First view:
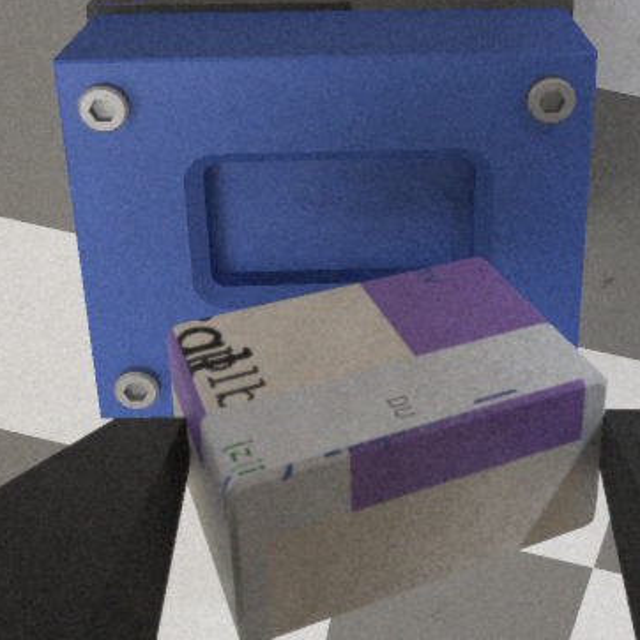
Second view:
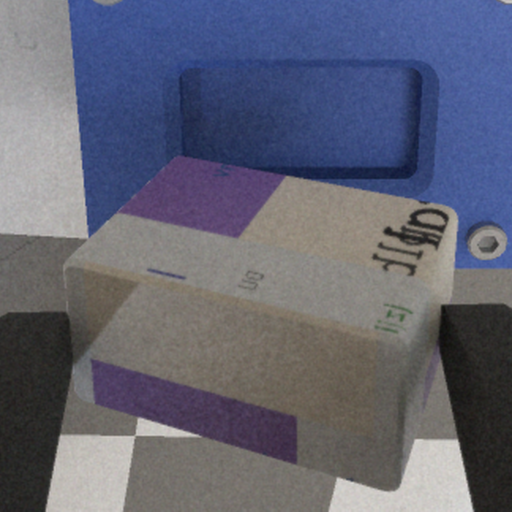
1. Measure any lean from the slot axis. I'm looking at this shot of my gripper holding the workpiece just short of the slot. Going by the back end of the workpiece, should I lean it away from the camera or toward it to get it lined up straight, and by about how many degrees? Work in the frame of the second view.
Away from the camera, 2°
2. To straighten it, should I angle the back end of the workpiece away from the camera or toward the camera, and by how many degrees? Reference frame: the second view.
Away from the camera, 2 degrees
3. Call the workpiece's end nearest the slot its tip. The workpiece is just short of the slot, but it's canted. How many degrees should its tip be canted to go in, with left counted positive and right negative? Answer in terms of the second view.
+21°
